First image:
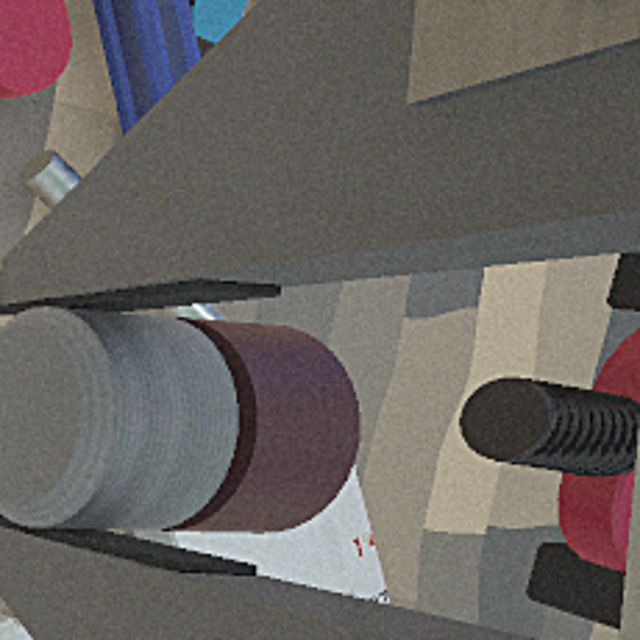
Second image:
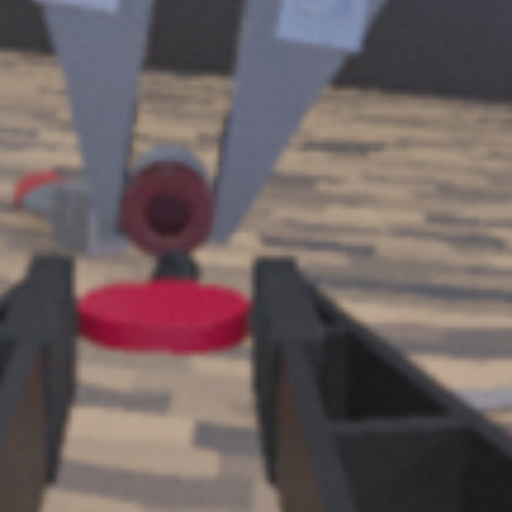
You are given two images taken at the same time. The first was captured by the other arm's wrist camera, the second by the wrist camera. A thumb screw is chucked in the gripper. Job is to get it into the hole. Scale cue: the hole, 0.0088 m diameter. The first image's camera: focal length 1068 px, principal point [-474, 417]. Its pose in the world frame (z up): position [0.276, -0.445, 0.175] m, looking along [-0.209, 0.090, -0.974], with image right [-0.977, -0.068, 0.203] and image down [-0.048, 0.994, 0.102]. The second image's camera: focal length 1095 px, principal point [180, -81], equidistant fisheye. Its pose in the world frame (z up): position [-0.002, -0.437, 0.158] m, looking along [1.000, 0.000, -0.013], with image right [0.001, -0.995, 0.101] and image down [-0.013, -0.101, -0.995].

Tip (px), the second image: [177, 271]
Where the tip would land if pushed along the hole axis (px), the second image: [178, 222]
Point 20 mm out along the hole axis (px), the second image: [165, 251]

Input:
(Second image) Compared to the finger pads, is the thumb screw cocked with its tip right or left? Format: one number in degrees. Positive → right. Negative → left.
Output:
5

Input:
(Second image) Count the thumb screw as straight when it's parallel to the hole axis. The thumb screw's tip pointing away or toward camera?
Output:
away

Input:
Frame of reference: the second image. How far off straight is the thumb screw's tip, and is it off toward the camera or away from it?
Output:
2°, away from the camera
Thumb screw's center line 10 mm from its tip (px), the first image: [586, 433]

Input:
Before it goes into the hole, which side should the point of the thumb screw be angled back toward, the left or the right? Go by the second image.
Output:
It should be angled back toward the left.

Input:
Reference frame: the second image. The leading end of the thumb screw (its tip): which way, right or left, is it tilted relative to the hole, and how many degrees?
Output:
Right, 5°
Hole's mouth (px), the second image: [167, 217]
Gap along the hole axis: 27.2 mm
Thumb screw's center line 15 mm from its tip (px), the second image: [168, 302]
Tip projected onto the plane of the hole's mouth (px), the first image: [256, 403]
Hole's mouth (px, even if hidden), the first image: [261, 429]
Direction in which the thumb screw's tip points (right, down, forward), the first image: [-0.97, -0.13, -0.21]

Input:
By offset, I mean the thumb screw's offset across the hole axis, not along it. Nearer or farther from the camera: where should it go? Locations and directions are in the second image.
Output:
nearer

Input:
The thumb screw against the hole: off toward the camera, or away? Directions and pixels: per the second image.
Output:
away
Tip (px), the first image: [502, 418]
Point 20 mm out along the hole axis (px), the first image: [446, 438]

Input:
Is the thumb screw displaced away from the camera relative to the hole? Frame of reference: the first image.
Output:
Yes
